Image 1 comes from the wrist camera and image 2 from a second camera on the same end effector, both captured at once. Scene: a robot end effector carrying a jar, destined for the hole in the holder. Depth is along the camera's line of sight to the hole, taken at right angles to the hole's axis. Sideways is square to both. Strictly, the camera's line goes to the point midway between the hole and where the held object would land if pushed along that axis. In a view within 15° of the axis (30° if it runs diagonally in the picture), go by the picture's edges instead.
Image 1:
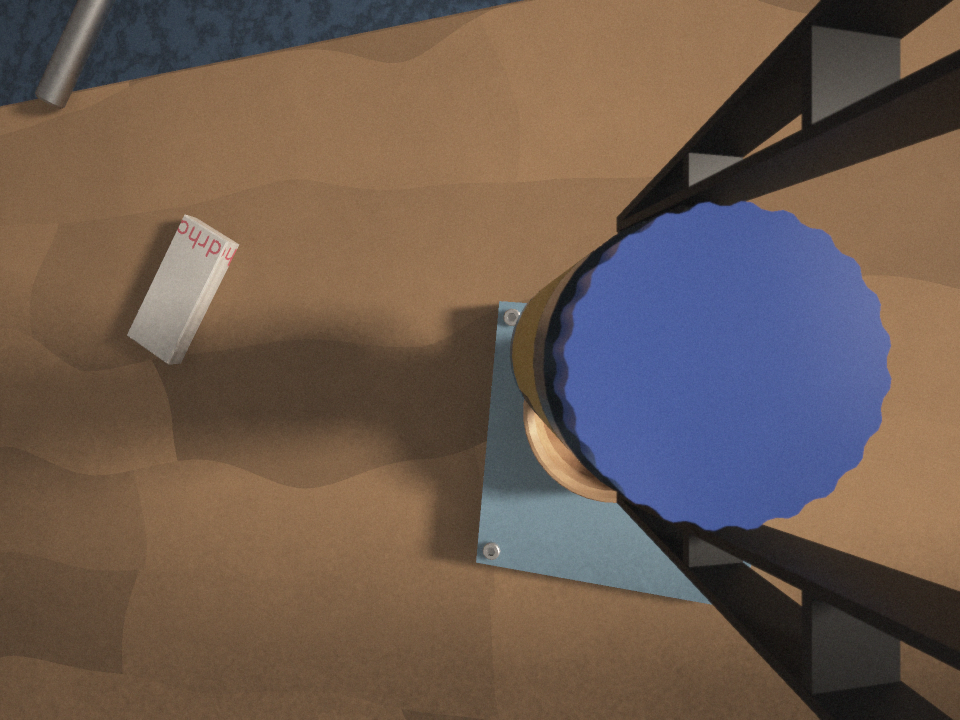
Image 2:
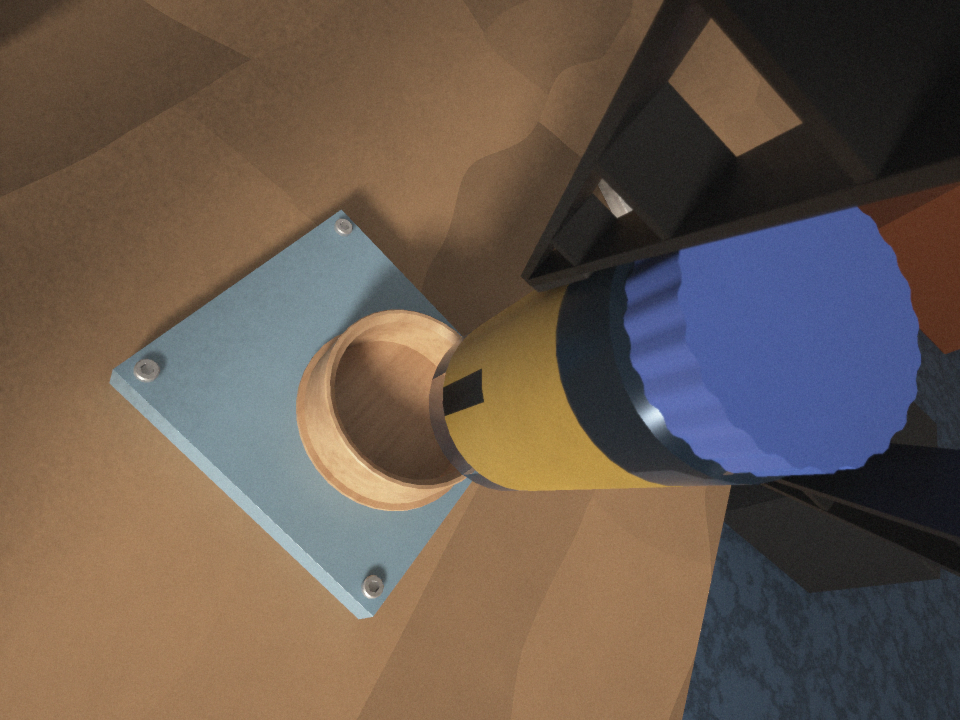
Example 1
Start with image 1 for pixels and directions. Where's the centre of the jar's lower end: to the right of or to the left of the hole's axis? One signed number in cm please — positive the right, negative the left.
-0.5
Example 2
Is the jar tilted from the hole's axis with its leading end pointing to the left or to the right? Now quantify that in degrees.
left, 16 deg
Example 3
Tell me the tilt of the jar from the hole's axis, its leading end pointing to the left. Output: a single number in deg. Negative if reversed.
16
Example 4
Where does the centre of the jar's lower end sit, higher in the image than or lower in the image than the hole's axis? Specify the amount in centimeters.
higher, 1.9 cm
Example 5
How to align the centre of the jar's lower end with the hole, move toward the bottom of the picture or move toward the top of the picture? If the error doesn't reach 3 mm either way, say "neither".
down
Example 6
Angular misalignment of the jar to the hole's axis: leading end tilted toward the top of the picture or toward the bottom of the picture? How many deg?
up, 1 deg
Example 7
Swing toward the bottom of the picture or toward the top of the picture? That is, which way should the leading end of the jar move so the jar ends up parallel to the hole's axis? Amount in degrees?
down, 1 deg
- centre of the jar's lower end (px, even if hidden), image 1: [588, 353]
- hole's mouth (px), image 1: [610, 414]
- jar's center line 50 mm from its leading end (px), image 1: [630, 357]
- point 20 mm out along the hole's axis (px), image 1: [605, 420]
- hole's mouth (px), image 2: [417, 395]
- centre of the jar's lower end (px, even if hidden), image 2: [505, 407]
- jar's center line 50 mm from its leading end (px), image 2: [600, 377]
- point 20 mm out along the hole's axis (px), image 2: [450, 370]
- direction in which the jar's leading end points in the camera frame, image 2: [-0.37, 0.19, 0.91]
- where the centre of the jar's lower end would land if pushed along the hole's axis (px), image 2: [473, 425]
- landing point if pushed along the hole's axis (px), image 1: [594, 353]
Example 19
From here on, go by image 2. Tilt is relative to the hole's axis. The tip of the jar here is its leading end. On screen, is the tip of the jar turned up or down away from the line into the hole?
up
